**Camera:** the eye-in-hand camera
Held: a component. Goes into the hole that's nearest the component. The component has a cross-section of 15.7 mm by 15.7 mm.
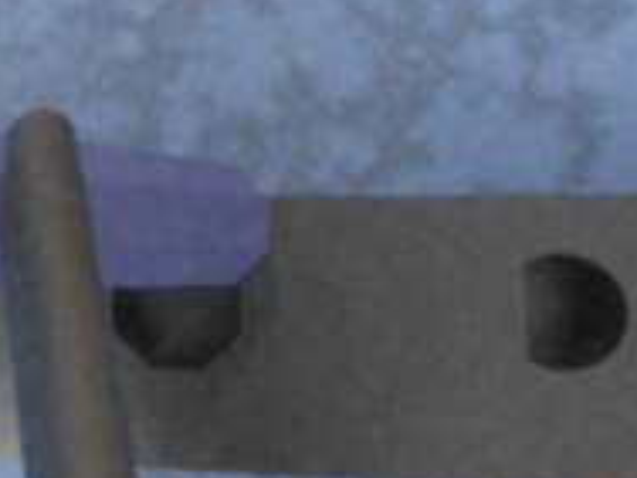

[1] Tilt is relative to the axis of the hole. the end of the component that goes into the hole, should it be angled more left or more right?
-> left
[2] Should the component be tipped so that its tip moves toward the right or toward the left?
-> Its tip should move toward the left.
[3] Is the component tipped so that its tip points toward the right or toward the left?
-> Its tip points toward the right.
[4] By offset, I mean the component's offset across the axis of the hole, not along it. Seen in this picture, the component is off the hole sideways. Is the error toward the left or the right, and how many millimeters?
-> Toward the right, 5.1 mm
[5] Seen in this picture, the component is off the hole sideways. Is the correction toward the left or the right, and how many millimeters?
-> Toward the left, 5.1 mm
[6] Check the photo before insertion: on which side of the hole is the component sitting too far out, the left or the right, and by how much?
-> The right, 5.1 mm
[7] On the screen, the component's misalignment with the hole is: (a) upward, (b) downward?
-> (a) upward
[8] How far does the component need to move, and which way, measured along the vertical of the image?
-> 11.3 mm toward the bottom
